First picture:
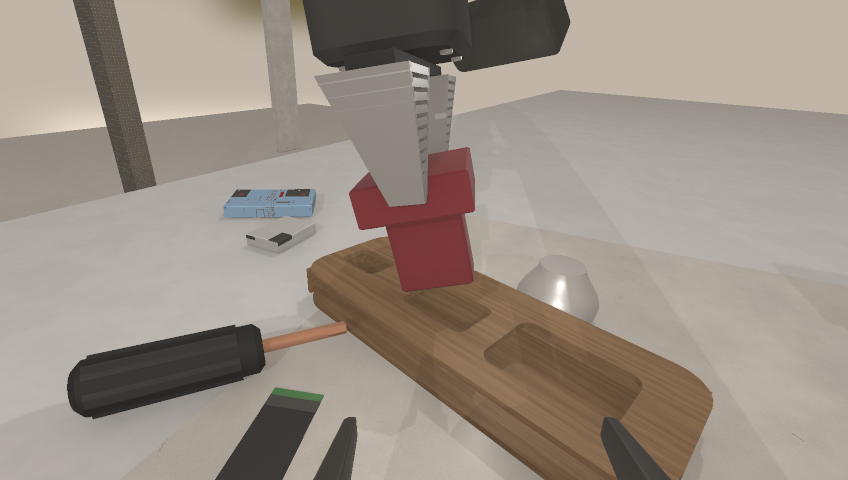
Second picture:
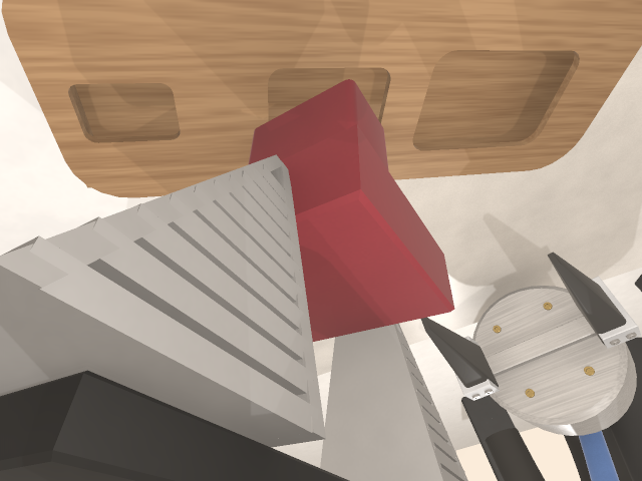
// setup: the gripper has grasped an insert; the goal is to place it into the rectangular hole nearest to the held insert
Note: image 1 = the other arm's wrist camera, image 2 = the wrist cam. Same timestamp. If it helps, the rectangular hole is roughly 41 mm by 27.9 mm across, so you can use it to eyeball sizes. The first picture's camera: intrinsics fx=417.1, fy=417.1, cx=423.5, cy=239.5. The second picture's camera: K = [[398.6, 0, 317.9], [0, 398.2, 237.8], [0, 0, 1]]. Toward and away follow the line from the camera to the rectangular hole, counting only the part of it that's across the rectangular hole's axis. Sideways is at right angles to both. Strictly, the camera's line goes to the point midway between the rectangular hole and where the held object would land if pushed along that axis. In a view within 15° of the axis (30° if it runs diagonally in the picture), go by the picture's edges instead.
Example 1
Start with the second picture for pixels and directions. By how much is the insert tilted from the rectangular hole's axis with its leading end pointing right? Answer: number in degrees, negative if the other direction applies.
15
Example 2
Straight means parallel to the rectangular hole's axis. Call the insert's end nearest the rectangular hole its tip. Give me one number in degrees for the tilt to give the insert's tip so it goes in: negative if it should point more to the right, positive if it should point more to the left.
+15°
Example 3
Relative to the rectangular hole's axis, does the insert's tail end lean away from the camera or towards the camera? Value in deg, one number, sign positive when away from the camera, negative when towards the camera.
2
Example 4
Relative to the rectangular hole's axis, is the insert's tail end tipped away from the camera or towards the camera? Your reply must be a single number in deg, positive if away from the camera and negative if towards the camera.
2
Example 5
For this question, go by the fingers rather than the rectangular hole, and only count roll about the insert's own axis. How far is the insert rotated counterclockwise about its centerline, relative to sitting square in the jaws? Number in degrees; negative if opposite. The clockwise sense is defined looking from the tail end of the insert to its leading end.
3
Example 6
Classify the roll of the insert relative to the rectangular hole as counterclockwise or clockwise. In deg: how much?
Counterclockwise, 38°
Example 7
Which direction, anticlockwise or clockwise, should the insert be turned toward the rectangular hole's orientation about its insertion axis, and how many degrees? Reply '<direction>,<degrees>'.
clockwise,38
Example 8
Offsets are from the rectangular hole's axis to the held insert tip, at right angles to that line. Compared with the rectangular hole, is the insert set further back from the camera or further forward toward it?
Further forward
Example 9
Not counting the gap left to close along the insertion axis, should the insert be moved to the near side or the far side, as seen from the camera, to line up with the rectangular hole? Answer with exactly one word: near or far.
far
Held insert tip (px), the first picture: x=439, y=278
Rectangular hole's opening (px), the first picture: x=446, y=304
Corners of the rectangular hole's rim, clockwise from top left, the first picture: x=399, y=298, x=435, y=280, x=495, y=311, x=459, y=334
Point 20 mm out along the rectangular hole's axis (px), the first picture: x=449, y=270
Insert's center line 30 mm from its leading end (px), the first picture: x=427, y=223
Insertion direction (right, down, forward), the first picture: [-0.04, 0.91, 0.42]
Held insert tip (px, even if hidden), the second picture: x=318, y=129
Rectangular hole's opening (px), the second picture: x=328, y=108
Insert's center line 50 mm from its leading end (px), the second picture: x=314, y=263
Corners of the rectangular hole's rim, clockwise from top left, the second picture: x=267, y=68, x=393, y=67, x=377, y=141, x=268, y=146
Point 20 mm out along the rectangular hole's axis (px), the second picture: x=342, y=141
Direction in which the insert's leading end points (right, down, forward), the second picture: [0.02, -0.81, 0.58]
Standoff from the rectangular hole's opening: 13.1 mm
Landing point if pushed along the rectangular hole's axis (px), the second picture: x=310, y=108
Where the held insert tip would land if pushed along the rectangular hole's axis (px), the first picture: x=437, y=299
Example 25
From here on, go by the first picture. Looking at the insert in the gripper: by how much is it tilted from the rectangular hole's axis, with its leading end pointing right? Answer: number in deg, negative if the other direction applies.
15
